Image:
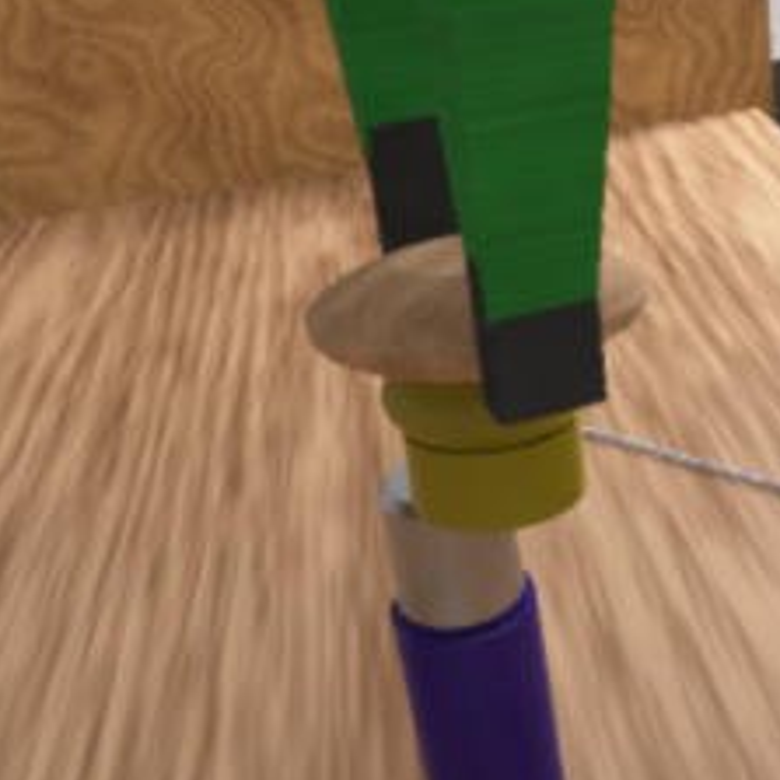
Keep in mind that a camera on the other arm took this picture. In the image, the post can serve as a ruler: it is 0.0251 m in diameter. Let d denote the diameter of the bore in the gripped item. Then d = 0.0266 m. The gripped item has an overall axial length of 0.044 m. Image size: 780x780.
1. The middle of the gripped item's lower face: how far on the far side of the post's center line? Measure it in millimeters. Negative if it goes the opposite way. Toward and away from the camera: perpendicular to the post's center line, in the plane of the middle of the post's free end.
-13.7
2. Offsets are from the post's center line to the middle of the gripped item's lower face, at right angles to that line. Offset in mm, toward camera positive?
13.7 mm
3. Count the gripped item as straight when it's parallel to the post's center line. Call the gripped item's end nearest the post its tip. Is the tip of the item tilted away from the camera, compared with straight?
No
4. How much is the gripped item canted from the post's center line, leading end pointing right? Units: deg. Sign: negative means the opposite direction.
-2
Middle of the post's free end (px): (440, 474)
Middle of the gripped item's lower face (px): (499, 493)
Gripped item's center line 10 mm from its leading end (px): (493, 442)
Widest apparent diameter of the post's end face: 113 px
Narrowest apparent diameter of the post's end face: 54 px
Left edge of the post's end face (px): (385, 483)
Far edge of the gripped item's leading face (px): (491, 459)
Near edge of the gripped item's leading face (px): (508, 532)
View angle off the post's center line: 61°
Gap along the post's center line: 1.6 mm
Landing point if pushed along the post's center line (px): (500, 501)
